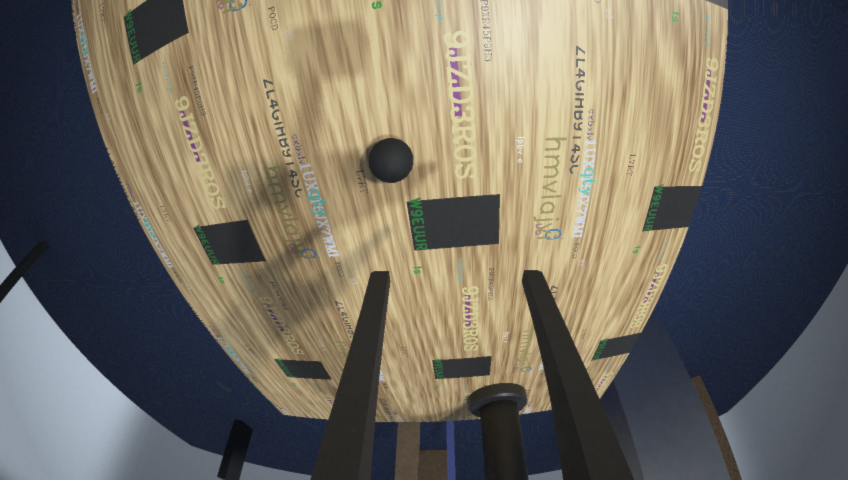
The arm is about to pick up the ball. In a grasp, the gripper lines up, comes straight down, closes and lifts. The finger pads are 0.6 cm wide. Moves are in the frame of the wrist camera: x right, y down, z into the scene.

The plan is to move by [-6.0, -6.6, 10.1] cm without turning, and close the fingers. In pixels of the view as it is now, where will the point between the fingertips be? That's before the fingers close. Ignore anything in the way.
[355, 164]

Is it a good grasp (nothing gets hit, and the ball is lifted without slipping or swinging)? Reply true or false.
false

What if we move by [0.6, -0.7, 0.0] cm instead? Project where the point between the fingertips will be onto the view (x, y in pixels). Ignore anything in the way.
[474, 257]

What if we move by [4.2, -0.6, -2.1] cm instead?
[591, 263]

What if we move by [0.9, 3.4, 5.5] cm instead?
[463, 325]

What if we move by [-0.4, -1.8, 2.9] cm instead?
[441, 229]

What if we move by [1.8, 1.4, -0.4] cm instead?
[507, 315]

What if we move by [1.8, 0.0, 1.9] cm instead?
[494, 270]

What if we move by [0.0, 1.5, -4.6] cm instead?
[476, 361]

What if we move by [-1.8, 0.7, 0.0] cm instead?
[407, 295]
